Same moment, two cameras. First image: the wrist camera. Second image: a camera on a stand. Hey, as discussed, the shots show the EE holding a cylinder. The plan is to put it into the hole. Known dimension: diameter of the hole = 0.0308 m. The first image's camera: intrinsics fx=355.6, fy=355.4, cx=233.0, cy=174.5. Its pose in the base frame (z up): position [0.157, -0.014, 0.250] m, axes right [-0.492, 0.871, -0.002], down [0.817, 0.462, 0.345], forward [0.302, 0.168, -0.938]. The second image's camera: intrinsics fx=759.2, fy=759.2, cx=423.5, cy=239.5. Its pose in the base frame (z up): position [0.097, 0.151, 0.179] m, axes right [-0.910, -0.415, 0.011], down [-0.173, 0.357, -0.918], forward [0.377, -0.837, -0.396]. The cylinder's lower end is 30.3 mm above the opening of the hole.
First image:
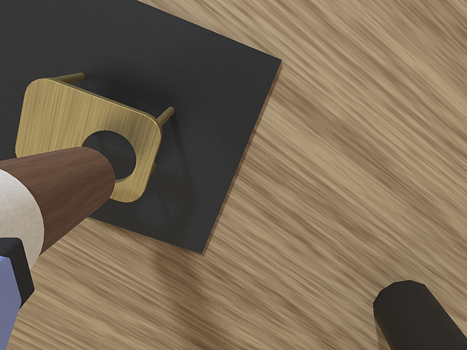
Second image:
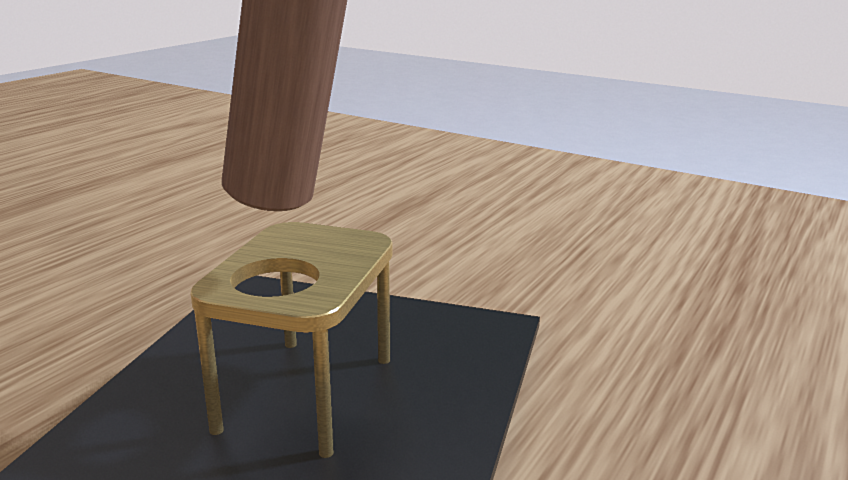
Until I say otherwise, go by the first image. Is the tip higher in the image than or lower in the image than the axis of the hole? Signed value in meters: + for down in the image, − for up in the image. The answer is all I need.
0.0009

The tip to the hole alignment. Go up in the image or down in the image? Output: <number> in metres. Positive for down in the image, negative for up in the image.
-0.0009

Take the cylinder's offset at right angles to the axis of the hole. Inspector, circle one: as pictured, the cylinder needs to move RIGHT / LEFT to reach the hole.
Right

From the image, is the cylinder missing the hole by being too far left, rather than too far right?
Yes

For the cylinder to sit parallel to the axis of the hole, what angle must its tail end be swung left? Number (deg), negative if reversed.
5

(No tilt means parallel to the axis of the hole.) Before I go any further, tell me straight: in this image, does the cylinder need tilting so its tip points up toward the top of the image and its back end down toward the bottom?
Yes

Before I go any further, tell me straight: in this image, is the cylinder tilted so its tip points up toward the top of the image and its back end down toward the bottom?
No
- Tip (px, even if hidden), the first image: (83, 178)
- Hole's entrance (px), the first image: (108, 157)
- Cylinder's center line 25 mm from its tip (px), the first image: (62, 187)
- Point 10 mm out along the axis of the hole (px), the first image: (102, 163)
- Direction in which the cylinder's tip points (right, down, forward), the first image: [-0.08, -0.14, 0.99]
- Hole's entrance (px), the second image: (275, 276)
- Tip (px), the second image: (267, 192)
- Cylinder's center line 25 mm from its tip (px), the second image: (277, 123)
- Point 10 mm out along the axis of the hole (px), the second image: (273, 250)
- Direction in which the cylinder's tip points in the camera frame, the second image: [-0.22, 0.87, 0.45]
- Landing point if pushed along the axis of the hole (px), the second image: (273, 274)
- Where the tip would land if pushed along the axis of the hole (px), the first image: (105, 159)
